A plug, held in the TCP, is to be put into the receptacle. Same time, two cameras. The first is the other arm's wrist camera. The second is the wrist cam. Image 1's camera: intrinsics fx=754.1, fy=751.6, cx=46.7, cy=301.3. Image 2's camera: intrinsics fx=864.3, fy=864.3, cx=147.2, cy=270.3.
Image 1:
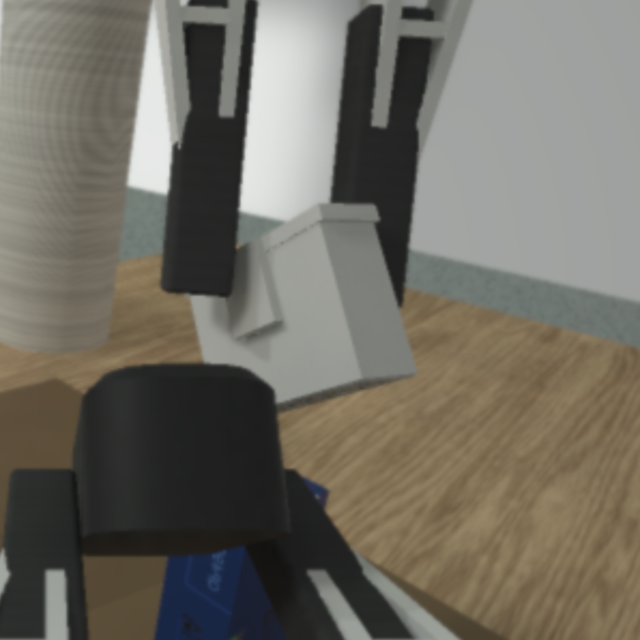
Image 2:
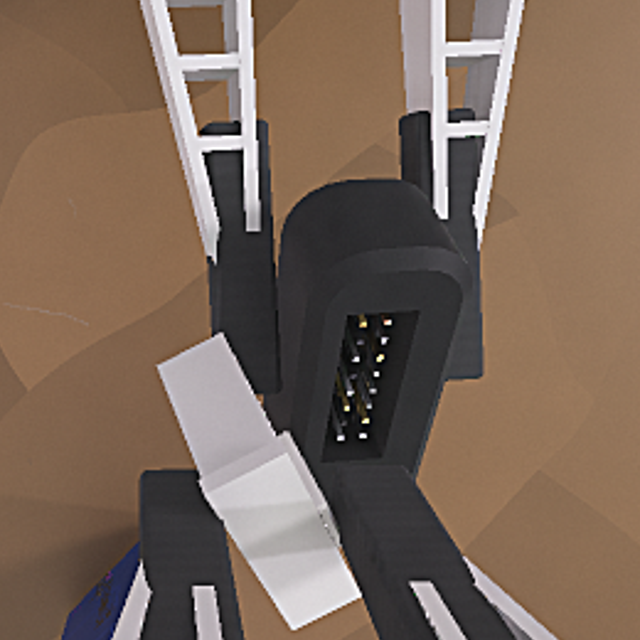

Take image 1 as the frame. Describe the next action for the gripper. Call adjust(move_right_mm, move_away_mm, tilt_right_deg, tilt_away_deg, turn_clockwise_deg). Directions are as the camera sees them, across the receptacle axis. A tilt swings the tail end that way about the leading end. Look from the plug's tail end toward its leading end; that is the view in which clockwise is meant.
adjust(-16.9, -5.8, 7, 7, 23)
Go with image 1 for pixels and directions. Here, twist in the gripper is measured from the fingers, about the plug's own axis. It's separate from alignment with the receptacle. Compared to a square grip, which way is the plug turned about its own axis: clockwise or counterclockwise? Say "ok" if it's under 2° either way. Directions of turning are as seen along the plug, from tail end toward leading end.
counterclockwise
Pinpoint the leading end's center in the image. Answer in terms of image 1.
(307, 402)
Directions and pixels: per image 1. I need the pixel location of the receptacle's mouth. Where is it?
(167, 408)
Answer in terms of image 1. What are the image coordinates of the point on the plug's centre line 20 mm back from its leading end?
(270, 254)
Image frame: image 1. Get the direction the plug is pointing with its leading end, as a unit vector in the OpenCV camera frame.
[0.15, 0.95, -0.27]
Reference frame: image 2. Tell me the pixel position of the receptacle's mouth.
(366, 392)
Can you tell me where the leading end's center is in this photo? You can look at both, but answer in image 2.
(228, 417)
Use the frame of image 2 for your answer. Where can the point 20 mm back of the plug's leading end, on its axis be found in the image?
(287, 544)
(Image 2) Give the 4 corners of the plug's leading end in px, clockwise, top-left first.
(156, 364), (221, 330), (291, 464), (234, 492)
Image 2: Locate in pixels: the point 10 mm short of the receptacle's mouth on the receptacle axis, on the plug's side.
(390, 455)
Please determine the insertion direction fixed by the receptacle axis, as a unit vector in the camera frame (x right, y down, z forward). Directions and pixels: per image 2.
[-0.09, -0.63, 0.77]
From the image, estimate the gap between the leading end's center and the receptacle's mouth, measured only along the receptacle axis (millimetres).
1.2 mm
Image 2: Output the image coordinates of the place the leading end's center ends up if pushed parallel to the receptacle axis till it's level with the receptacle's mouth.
(226, 410)
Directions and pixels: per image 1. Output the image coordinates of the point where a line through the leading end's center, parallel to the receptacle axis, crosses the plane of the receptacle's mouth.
(308, 411)
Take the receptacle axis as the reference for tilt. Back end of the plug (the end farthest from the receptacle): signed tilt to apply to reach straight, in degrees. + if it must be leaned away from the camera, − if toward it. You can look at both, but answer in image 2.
3°
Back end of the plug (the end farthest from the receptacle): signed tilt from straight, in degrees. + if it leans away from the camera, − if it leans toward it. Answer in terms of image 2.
-3°
